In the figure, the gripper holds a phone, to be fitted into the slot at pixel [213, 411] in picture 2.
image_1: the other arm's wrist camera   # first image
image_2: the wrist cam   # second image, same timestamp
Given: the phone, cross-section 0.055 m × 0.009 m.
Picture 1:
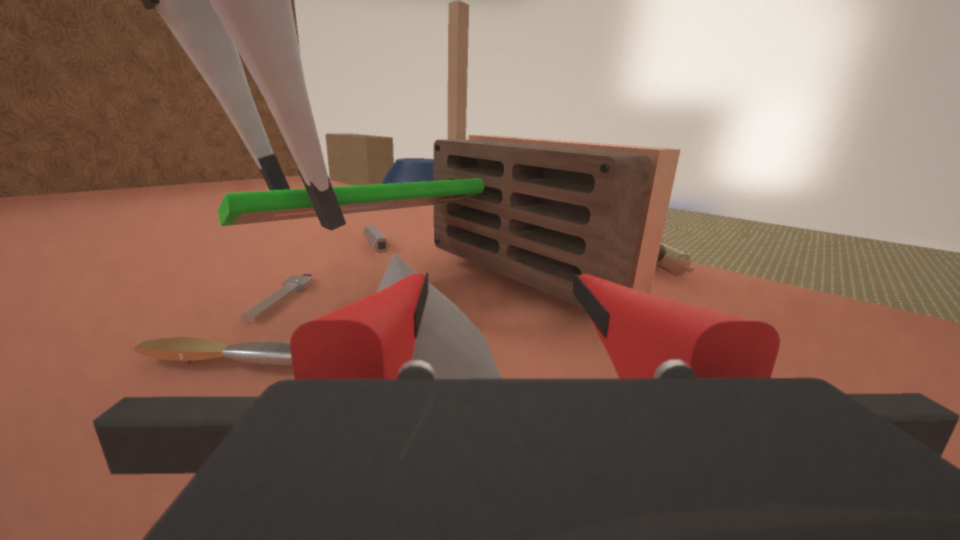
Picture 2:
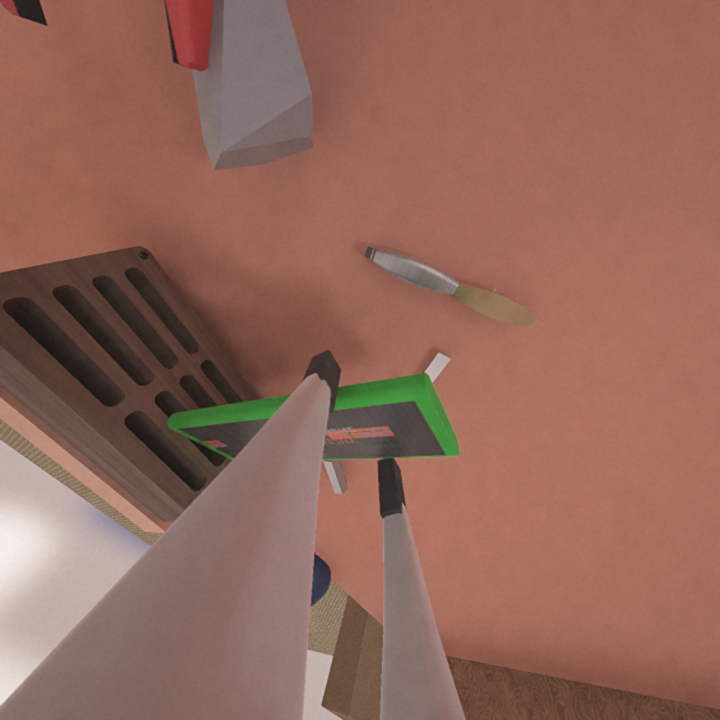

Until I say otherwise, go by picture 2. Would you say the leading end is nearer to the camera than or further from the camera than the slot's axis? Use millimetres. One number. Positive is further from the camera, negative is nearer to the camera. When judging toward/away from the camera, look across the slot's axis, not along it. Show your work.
Picture 2: leading end at [210, 439], slot at [213, 411]
Picture 1: leading end at [459, 192], slot at [471, 214]
Let g be the gap along the axis, d the offset away from picture 2's camera, and s the offset downward in picture 2
s ≈ 16.6 mm
In picture 2 it looks -4.5 mm out along the axis: 0.56 g + 0.82 d - 0.06 s = -4.5
In picture 1 it looks -16.5 mm across the axis (down is positive): 0.64 d - 0.77 s = -16.5
Solving: g = 2.2 mm, d = -5.8 mm
Answer: -5.8
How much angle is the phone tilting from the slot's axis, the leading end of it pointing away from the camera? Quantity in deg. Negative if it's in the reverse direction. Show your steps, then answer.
If it were straight, the phone would be seen about 33° from end-on
It's seen about 35° from end-on
Its rear end leans 35 - 33 = 2° further from the camera, so its leading end points nearer to the camera
Answer: -2
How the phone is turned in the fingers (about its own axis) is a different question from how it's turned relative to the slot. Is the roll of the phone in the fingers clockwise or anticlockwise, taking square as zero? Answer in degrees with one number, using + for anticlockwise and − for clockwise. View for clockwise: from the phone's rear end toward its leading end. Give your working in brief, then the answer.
Across its leading end, its midline runs from [207, 446] to [213, 433]
Square in the fingers, that would run from [205, 445] to [215, 434]
So it's rolled about 19° anticlockwise
Answer: 19
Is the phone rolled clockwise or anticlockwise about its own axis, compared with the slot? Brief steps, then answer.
Across its leading end, its midline runs from [207, 446] to [213, 433]
Matched to the slot, that would run from [205, 445] to [215, 434]
So it's rolled about 19° anticlockwise
Answer: Anticlockwise
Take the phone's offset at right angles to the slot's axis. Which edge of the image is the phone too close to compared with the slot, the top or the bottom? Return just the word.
bottom
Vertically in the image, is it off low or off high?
Low
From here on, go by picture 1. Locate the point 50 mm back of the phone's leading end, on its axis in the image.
[392, 197]
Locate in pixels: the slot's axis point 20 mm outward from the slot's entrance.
[448, 218]
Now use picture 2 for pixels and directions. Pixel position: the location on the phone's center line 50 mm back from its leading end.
[273, 434]
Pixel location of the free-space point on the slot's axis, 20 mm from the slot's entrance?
[234, 406]
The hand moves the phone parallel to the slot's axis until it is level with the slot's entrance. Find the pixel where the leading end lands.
[207, 440]
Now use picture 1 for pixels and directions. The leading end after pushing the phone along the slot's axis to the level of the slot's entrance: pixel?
[462, 191]
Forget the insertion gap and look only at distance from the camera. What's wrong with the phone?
Too far from the camera.
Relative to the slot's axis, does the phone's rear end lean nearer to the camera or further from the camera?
Further
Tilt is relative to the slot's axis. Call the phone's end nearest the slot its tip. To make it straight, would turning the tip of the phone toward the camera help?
No
